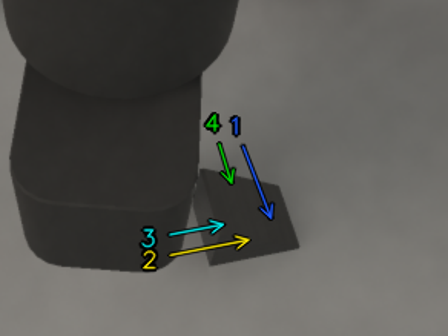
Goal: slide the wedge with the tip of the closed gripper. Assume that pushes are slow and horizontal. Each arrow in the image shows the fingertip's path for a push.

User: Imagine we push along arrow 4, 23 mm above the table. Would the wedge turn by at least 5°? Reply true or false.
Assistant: false
